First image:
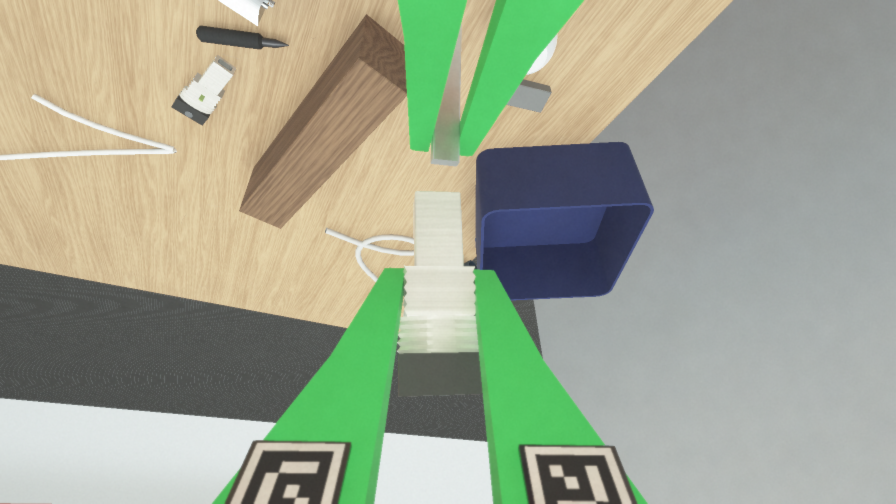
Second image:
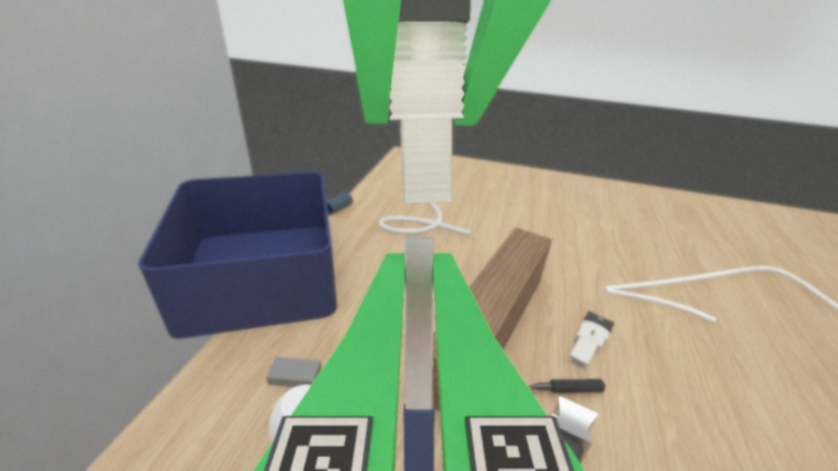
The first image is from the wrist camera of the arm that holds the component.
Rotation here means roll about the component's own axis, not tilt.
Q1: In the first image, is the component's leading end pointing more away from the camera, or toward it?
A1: Away
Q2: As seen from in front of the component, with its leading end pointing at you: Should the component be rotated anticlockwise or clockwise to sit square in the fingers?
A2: Clockwise
